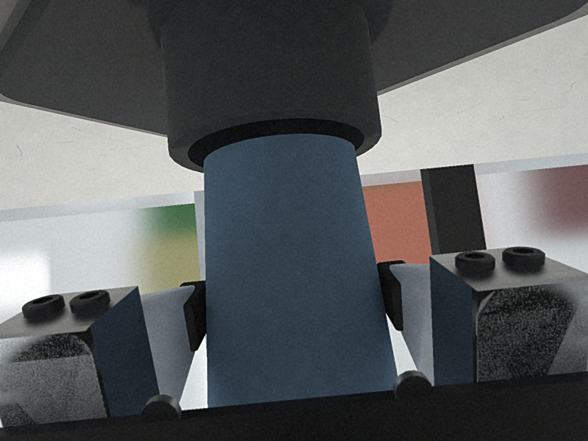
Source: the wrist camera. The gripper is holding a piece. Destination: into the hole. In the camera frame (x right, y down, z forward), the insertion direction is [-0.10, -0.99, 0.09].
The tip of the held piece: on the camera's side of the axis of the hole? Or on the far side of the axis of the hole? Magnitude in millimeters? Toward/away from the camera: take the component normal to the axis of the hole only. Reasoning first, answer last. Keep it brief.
Tip at (280, 160), hole at (277, 152)
Gap along the axis ≈ 3.6 mm
Pushed straight in, it lands at (278, 149)
Its miss has a component of 3.3 px towards the camera
Scale that way ≈ 0.92 px/mm
Offset = 3.3 / 0.92 = 3.6 mm
Final answer: 3.6 mm to the camera's side
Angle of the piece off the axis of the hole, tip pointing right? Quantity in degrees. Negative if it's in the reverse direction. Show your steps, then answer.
Tip at (280, 160)
50 mm back along its center line: (296, 320)
If it were straight, that would be at (296, 320)
The difference has a component of 0.0 px left
At about 3.3 px/mm, that's 0.0 / 3.3 = 0.0 mm
Its rear end leans asin(0.0 / 50) = 0° that way
Final answer: 0
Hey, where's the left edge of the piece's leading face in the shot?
(205, 167)
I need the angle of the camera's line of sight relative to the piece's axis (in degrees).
75
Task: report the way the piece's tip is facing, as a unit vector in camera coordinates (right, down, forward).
[-0.10, -0.99, 0.09]
